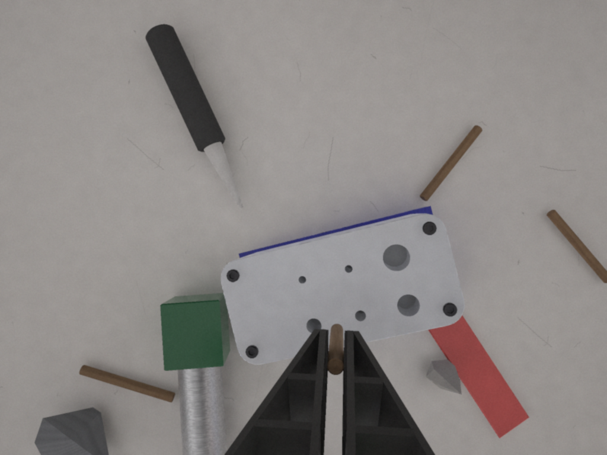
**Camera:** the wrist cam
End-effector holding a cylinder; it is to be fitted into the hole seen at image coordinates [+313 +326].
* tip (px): (336, 329)
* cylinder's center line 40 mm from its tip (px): (335, 365)
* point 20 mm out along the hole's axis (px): (306, 341)
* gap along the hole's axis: 7 mm
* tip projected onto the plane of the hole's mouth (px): (338, 324)
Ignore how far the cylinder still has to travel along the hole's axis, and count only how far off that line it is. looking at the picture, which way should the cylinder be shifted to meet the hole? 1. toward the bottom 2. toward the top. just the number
1
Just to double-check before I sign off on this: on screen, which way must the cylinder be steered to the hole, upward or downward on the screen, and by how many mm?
Downward, 1 mm
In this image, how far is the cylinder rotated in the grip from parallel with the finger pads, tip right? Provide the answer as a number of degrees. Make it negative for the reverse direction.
0
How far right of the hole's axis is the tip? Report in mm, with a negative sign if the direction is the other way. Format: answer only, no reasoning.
9
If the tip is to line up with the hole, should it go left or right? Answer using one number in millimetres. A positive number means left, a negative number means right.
9
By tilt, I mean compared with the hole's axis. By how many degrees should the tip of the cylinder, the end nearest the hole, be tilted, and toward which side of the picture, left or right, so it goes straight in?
4° to the right
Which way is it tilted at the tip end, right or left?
left
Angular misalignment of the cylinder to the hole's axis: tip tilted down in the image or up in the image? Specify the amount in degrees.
down, 2°
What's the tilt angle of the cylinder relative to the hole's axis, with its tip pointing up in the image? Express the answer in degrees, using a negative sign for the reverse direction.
-2
